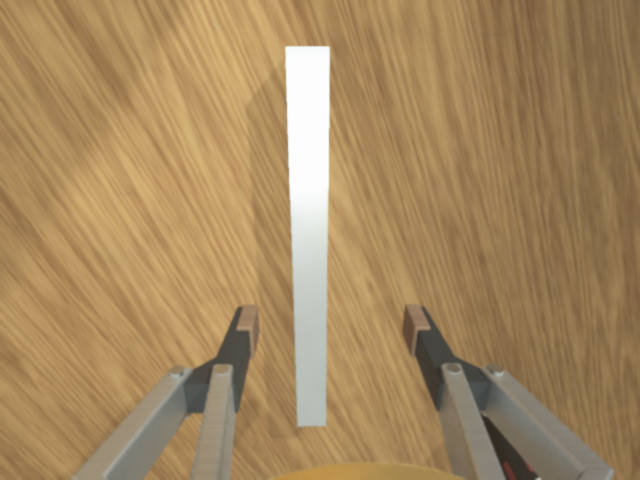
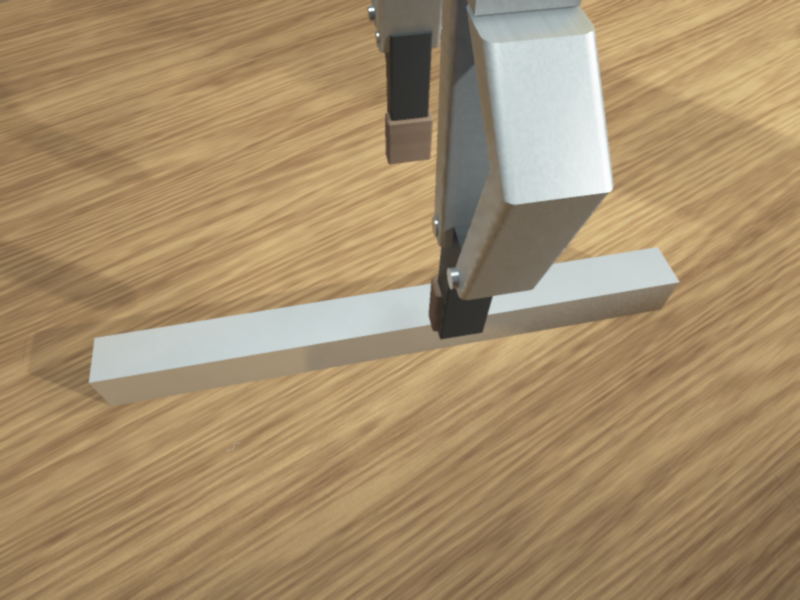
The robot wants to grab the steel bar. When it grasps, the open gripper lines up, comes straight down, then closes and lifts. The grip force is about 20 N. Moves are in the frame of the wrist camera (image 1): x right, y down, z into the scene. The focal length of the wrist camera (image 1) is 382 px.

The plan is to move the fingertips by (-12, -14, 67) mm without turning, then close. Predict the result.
It's held firmly, and lifts cleanly.
